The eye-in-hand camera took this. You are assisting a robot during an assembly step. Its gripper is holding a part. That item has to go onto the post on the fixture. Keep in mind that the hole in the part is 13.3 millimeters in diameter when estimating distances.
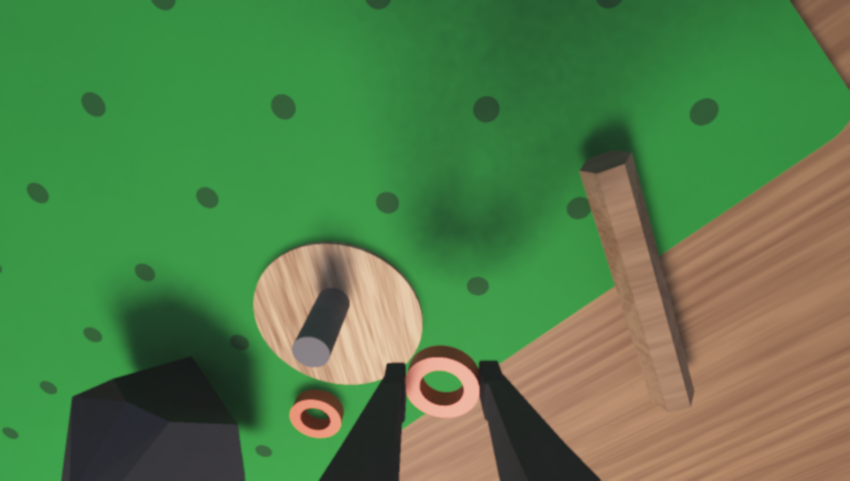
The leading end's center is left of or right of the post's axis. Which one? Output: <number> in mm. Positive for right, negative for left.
42.3

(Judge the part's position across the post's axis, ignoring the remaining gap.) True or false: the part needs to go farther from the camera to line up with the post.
True

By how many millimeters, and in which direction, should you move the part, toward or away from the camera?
11.1 mm away from the camera

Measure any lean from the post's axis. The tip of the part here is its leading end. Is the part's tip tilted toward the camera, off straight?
No.

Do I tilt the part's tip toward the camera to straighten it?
Yes.

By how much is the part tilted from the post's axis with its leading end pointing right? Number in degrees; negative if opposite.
4

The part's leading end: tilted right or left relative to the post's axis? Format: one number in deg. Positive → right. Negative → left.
4

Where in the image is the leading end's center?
[444, 374]

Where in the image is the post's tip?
[310, 352]

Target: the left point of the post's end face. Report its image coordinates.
[291, 347]

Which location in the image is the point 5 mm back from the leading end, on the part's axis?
[441, 385]

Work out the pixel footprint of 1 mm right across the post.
3.1

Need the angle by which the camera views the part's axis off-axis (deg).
40 degrees

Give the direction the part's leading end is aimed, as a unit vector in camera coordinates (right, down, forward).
[0.15, -0.39, 0.91]

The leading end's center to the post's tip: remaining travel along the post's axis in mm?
6.9 mm

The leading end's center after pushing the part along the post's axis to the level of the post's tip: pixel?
[445, 359]

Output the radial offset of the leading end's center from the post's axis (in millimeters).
43.7 mm
